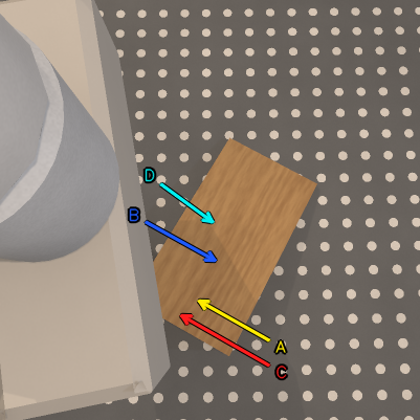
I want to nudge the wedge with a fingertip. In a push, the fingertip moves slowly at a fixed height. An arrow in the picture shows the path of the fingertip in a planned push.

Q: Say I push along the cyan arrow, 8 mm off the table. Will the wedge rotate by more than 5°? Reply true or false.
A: true
